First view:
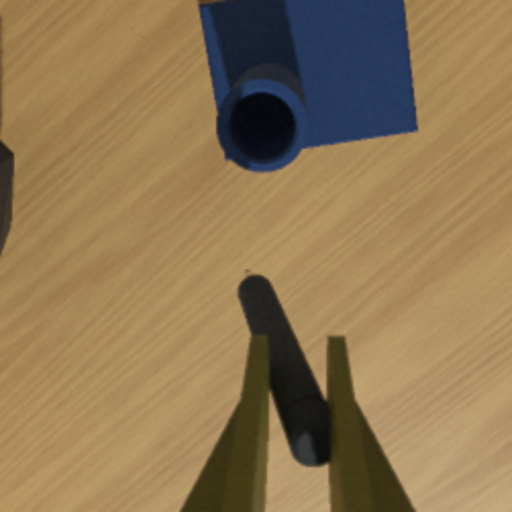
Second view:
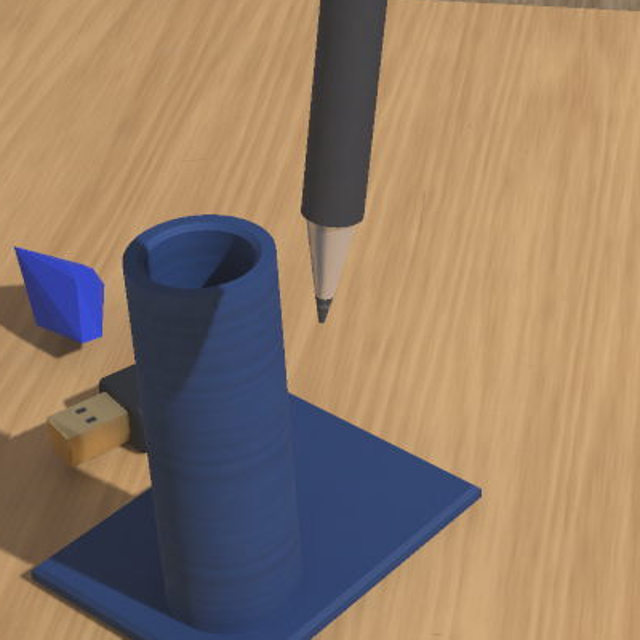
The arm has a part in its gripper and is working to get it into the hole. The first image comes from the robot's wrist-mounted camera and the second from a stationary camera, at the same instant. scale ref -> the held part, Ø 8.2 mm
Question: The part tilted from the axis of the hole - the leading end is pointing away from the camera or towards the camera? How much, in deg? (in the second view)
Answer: 4.4 degrees towards

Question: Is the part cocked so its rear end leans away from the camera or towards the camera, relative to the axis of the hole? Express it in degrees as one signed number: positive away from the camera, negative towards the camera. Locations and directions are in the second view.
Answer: 4.4

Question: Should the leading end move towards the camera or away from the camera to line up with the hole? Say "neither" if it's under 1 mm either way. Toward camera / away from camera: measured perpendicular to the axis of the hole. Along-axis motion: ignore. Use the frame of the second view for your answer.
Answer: Away

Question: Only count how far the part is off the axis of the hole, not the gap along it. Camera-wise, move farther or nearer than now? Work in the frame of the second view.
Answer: Farther

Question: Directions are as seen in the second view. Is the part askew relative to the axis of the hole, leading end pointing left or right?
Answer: Left

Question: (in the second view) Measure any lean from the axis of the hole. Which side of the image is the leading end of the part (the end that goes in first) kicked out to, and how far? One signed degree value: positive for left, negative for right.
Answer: 8.3°
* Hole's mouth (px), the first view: (262, 126)
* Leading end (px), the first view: (246, 270)
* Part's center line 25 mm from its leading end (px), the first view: (260, 303)
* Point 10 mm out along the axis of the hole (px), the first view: (260, 132)
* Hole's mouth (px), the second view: (199, 254)
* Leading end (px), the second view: (321, 321)
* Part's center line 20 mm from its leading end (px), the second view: (334, 189)
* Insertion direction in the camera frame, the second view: [-0.06, 0.85, 0.53]
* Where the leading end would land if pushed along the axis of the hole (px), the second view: (324, 363)
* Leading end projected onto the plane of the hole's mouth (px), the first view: (248, 263)
